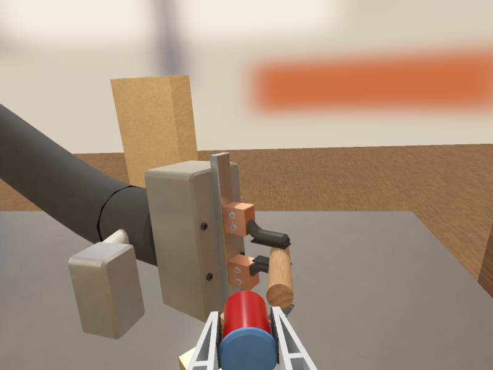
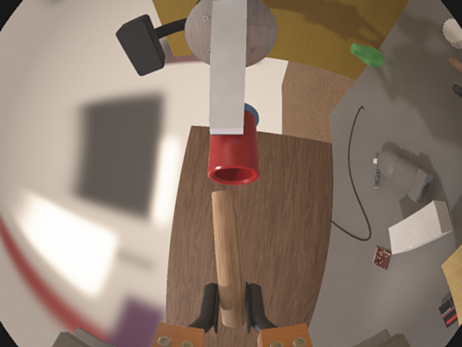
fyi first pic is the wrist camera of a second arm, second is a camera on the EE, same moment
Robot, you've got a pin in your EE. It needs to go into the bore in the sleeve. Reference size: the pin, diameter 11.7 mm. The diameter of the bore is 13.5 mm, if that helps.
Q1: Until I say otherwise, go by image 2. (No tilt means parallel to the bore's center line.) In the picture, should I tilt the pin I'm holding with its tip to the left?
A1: No
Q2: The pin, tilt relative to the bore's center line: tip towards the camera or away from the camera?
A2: Towards
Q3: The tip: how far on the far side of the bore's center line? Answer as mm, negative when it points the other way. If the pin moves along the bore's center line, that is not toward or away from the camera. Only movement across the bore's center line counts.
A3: 15
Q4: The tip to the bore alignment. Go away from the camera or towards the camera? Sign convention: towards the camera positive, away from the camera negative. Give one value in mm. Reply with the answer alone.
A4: 15
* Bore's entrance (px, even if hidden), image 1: (245, 309)
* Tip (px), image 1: (279, 296)
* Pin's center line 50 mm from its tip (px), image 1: (279, 253)
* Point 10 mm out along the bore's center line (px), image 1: (244, 295)
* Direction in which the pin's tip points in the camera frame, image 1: [-0.11, 0.16, -0.98]
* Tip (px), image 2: (225, 192)
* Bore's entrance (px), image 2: (233, 177)
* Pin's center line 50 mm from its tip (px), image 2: (232, 300)
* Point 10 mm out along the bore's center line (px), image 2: (233, 205)
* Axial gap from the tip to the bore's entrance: 1 mm
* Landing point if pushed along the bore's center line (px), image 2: (225, 189)
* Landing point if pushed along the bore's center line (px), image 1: (280, 298)
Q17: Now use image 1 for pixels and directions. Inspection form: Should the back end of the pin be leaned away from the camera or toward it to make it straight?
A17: The back end should be leaned 5° toward the camera.
